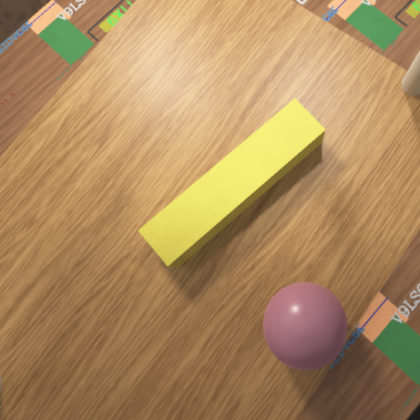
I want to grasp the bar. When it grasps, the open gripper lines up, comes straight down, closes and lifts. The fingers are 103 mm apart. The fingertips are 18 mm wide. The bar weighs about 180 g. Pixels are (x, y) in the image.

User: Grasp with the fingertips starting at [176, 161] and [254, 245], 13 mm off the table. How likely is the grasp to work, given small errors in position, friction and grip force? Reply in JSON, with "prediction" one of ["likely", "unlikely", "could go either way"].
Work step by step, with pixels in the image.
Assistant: Way in: clear.
The fingers overlap it by 17 mm from their tips.
Width at the pads: 38 mm
Once gripped, the pads press on it head-on.
Weight: about 180 g
Center of mass: [236, 183], 25 mm horizontally from the middle of where it's gripped
The pads can hold that.
Answer: {"prediction": "likely"}
